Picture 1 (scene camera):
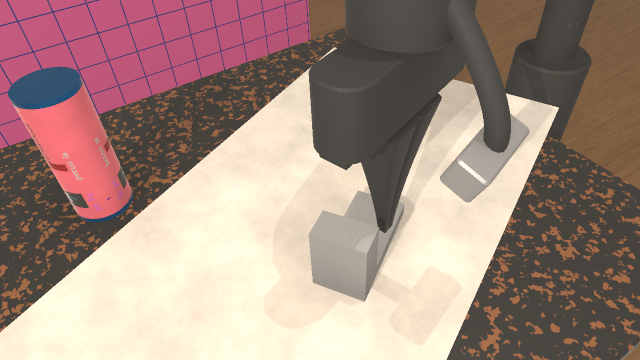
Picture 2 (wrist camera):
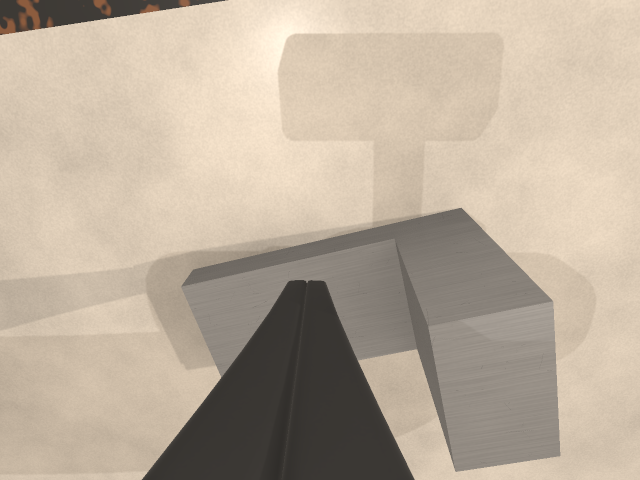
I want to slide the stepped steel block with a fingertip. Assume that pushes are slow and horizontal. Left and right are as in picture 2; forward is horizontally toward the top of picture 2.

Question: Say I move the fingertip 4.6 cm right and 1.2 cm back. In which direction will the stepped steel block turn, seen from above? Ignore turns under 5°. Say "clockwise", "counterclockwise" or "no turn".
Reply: clockwise

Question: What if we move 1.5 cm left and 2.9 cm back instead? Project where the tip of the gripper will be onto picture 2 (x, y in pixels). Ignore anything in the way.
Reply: (263, 364)

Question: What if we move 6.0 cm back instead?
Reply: (309, 433)

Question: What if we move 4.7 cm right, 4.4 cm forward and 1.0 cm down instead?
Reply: (471, 137)

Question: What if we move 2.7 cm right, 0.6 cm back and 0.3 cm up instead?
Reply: (397, 313)

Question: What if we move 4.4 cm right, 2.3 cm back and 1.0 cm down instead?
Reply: (437, 335)
